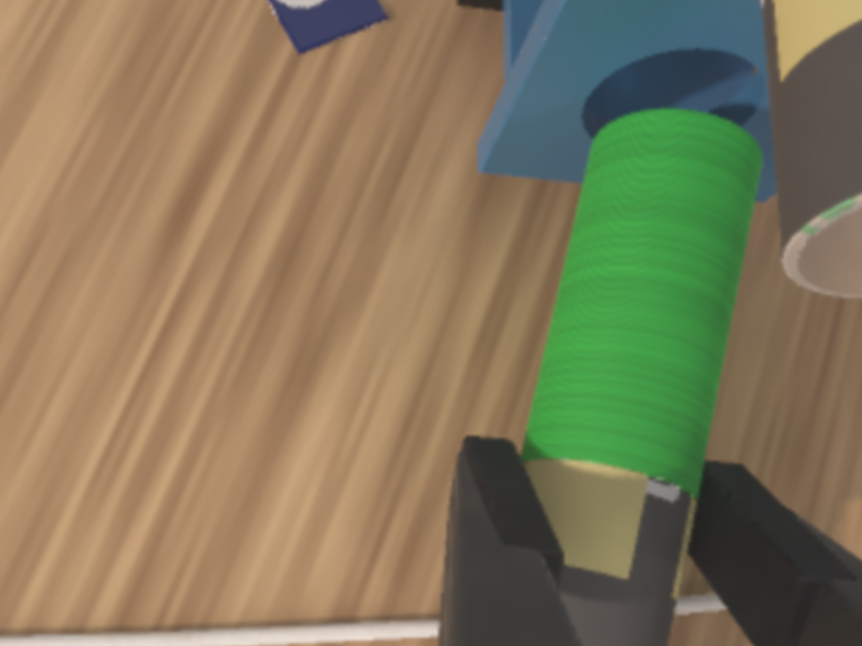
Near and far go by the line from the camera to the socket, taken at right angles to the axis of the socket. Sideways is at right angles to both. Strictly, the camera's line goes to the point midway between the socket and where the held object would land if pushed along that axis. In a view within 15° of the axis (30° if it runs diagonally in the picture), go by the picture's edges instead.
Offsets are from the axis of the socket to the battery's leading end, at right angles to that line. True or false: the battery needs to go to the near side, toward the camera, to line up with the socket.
True
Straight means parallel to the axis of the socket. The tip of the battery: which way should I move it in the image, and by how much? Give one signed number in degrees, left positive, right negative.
13°
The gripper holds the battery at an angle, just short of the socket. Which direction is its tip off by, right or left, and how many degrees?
Right, 13 degrees
